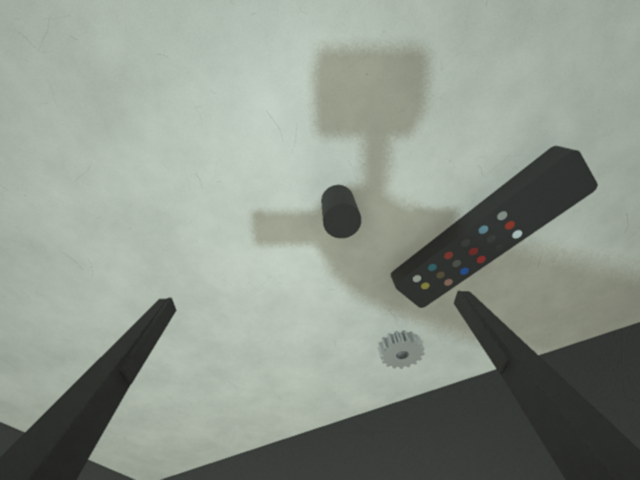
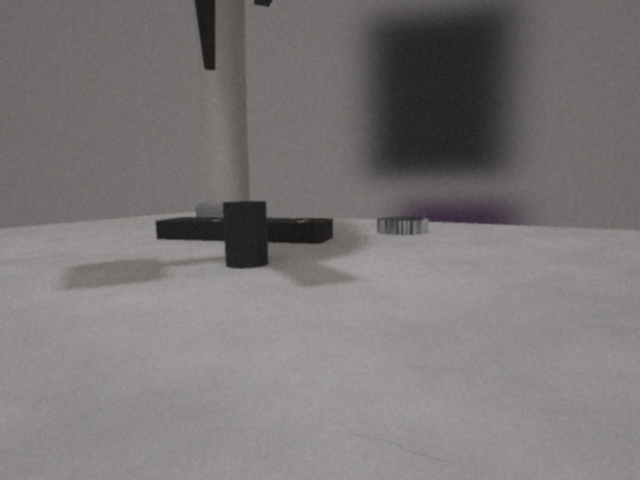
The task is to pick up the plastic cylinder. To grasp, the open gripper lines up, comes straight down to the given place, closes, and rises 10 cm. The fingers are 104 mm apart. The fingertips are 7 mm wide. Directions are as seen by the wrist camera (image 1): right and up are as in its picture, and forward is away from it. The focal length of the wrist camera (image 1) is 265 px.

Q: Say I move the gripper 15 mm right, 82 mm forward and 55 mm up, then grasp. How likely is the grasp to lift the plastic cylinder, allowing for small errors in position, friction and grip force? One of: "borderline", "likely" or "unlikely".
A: unlikely

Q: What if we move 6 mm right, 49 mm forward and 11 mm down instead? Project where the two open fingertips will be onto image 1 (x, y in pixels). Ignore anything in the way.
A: (234, 301) and (421, 297)

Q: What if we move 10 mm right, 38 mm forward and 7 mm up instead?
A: (235, 271) and (437, 266)

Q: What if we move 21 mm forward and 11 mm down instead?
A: (200, 316) and (431, 310)

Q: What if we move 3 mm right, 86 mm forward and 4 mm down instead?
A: (247, 279) and (396, 275)
